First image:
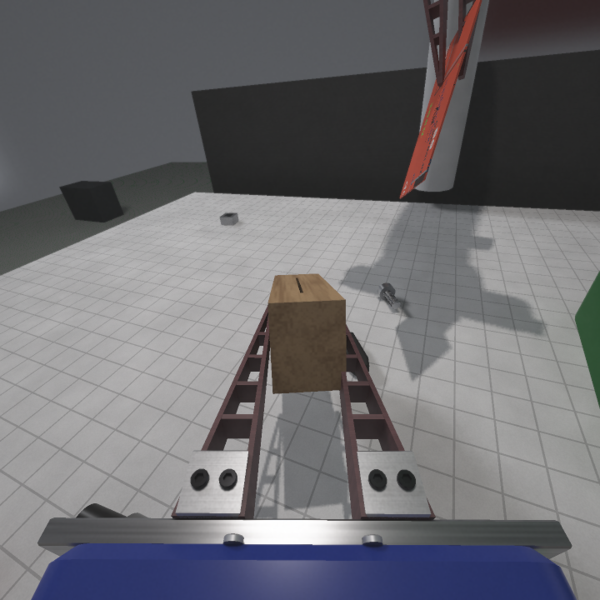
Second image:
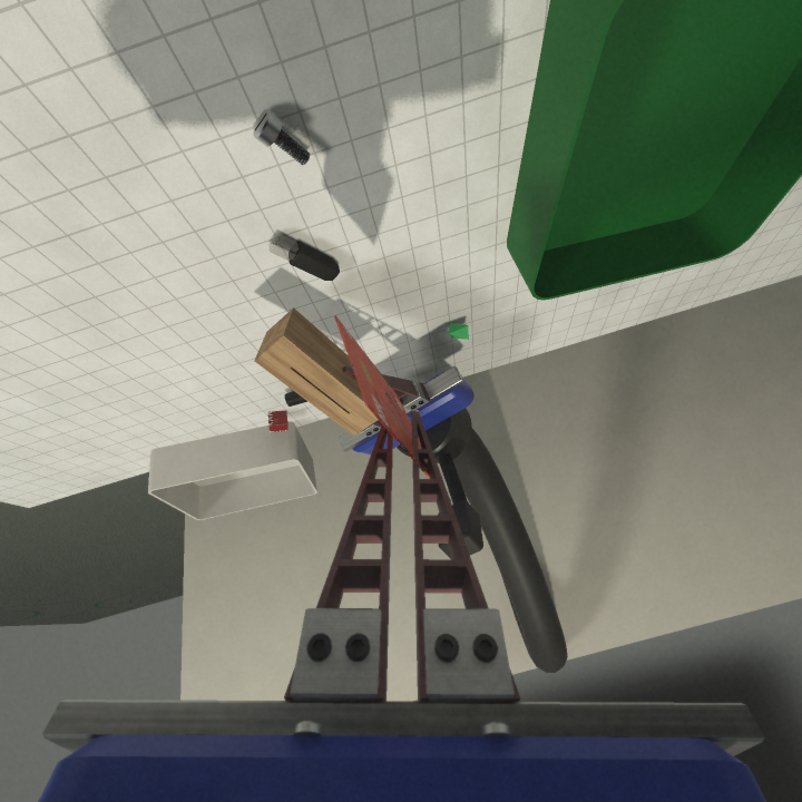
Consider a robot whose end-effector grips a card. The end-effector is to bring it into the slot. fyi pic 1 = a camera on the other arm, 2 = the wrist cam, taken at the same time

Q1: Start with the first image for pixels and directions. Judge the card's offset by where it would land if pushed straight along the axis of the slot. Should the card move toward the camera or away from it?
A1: toward

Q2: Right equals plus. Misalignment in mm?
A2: 60.0 mm

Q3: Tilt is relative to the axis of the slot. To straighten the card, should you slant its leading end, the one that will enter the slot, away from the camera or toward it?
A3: away

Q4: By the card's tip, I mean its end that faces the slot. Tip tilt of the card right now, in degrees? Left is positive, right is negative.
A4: +16.1°
